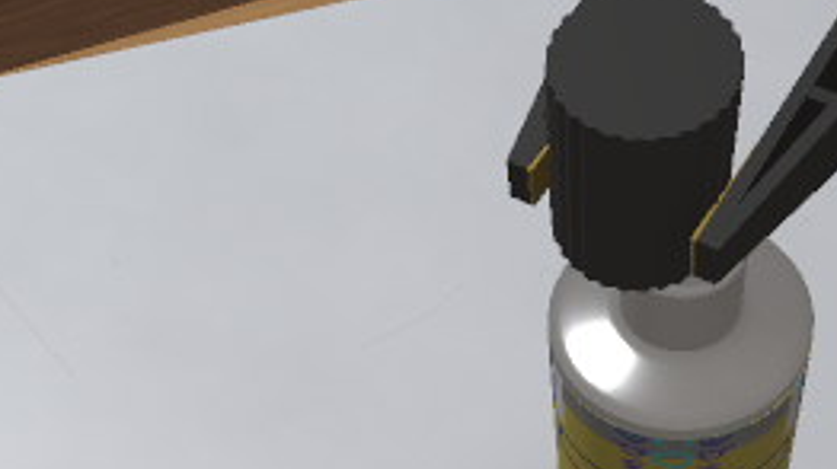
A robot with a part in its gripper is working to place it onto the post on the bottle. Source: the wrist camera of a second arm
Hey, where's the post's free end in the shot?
(683, 244)

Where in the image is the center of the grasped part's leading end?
(637, 219)

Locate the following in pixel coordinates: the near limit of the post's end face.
(682, 296)

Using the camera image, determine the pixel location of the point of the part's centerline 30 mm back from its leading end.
(644, 69)

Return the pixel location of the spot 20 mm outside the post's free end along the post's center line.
(688, 155)

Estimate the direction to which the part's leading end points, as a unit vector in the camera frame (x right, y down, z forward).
[0.06, 0.43, 0.90]

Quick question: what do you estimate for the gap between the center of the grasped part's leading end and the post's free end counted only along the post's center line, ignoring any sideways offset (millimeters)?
19.6 mm

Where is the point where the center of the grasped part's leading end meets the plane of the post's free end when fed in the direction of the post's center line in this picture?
(636, 302)

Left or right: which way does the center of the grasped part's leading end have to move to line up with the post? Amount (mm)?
right, 6.7 mm

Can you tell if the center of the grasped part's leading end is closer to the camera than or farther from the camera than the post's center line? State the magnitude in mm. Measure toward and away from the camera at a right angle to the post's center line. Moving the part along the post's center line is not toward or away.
closer, 10.8 mm

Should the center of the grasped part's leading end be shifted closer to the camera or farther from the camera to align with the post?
farther

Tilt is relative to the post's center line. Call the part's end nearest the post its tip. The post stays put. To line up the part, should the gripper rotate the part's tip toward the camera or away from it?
Rotate the tip 2° toward the camera.
